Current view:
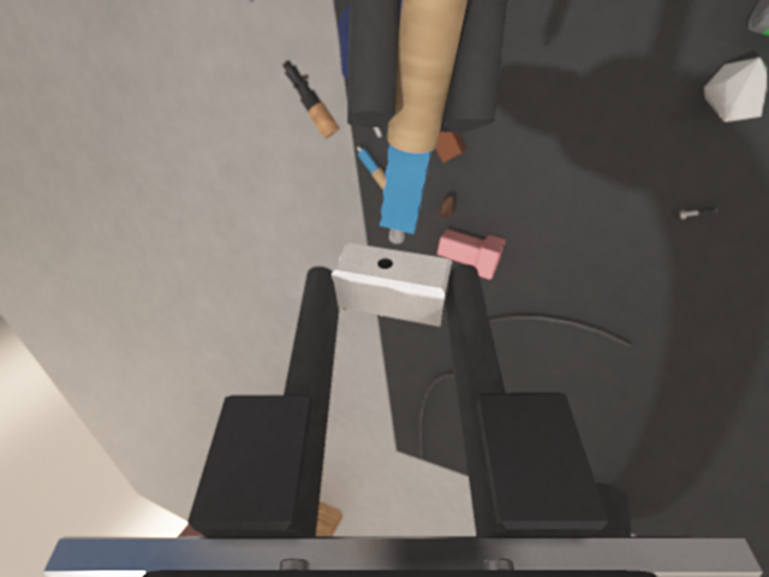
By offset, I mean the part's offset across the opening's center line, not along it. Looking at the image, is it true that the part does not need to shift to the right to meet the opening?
Yes
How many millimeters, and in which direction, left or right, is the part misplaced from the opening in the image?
3 mm, right
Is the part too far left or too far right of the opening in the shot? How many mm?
Right, 3 mm
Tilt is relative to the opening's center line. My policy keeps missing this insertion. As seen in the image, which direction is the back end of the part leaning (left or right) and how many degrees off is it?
Right, 7 degrees
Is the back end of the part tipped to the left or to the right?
right
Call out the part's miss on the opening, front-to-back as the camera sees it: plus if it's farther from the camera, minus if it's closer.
-3 mm
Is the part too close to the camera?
Yes.
